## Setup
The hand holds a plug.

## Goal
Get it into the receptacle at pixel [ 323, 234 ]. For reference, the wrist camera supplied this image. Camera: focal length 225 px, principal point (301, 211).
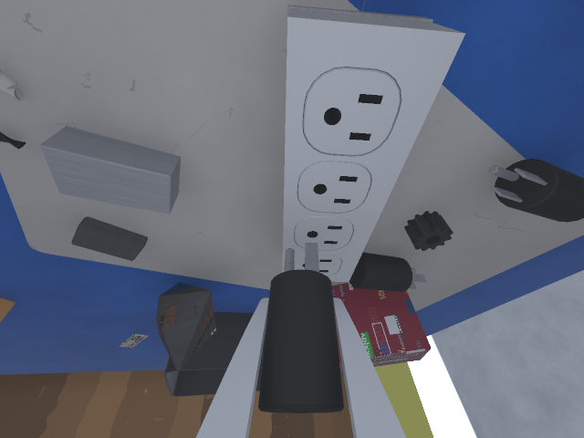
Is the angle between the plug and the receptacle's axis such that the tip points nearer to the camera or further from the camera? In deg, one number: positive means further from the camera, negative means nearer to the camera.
0.0

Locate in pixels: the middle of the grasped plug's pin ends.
(301, 250)

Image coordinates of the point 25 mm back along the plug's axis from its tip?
(301, 296)

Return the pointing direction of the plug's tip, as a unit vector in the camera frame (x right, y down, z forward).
[0.00, -0.72, 0.70]

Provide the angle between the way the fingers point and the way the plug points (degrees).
21.2

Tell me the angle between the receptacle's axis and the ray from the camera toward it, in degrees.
51.9

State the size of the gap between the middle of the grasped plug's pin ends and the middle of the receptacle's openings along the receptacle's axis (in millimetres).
7.2

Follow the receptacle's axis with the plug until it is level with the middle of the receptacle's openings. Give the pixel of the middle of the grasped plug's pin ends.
(301, 239)

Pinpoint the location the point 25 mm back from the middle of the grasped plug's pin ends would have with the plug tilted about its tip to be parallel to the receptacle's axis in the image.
(301, 296)
